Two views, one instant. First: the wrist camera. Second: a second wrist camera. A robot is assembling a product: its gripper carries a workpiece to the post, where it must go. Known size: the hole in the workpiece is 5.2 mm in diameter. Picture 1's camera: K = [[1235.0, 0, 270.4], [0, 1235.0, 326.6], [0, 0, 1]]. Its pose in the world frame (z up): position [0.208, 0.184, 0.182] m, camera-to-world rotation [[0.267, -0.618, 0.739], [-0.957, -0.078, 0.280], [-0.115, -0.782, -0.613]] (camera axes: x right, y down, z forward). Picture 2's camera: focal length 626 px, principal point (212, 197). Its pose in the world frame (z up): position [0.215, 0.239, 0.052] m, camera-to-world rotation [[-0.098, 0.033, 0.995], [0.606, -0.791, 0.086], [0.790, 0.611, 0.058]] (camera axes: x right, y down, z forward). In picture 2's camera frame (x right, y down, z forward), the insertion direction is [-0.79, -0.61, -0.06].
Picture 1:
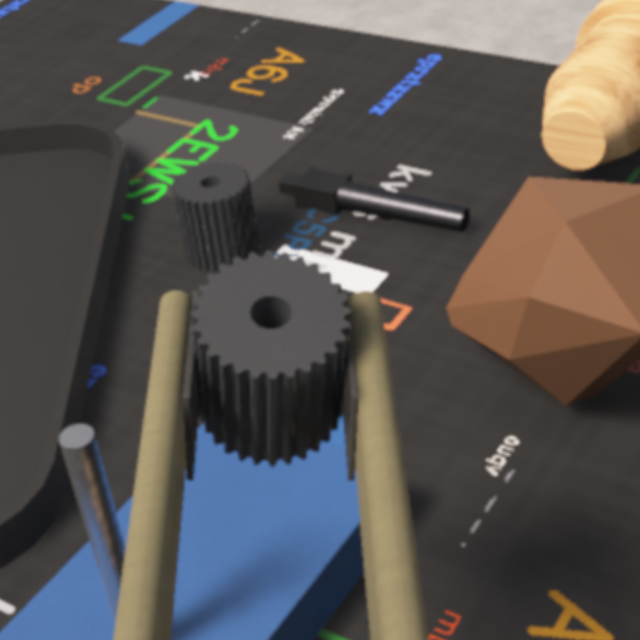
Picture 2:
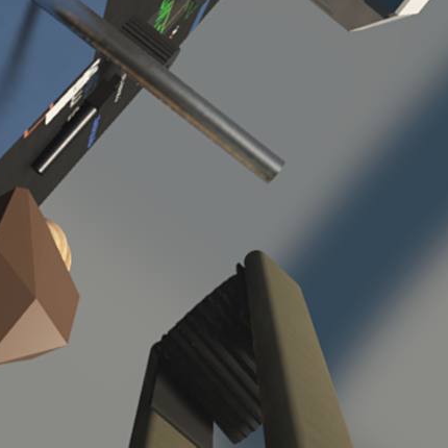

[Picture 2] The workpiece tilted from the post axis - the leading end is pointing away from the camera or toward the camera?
Away
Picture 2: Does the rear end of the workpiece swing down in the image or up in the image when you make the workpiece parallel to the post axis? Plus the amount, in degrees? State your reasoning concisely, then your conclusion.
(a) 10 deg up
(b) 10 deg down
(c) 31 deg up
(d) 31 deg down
Leading end at (195, 311)
10 mm back along its center line: (232, 354)
If it were straight, that would be at (238, 344)
The difference has a component of 9.4 px down in the image
At about 5.61 px/mm, that's 9.4 / 5.61 = 1.7 mm
Its rear end leans asin(1.7 / 10) = 10° that way, so its leading end points up in the image
=> a
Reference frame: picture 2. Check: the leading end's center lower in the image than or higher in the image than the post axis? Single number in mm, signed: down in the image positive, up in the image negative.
28.2
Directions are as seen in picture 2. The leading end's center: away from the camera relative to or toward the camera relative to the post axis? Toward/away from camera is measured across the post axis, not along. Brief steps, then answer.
Picture 2: leading end at (195, 311), post at (276, 172)
Picture 1: leading end at (270, 403), post at (76, 436)
Let g be the gap along the axis, d the offset away from picture 2's camera, and s the offset downward in picture 2
s ≈ 28.2 mm
In picture 2 it looks 4.0 mm out along the axis: 0.99 g - 0.11 d + 0.01 s = 4.0
In picture 1 it looks -3.4 mm out along the axis: 0.76 g + 0.56 d - 0.33 s = -3.4
Solving: g = 4.3 mm, d = 4.7 mm
=> Away
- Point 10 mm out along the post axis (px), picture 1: (61, 383)
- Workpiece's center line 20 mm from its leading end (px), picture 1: (270, 317)
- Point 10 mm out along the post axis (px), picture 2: (321, 208)
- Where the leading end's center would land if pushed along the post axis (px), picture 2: (176, 297)
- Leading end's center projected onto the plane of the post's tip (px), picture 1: (274, 426)
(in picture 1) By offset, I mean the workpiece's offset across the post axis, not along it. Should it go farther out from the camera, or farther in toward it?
Farther out from the camera, 7.3 mm.
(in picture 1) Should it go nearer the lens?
No
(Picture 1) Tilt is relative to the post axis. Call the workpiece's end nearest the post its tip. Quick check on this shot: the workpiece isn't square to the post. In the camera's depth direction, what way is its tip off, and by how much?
Away from the camera, 17°
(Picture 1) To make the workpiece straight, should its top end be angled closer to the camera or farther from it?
It should be angled farther from the camera.
